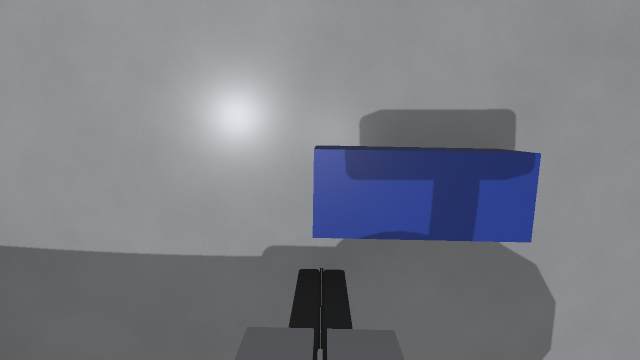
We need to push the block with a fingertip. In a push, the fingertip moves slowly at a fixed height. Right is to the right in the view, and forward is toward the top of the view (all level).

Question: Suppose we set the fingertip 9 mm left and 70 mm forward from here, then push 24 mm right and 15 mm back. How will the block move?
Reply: It slides, and turns counterclockwise by about 15° (seen from above).
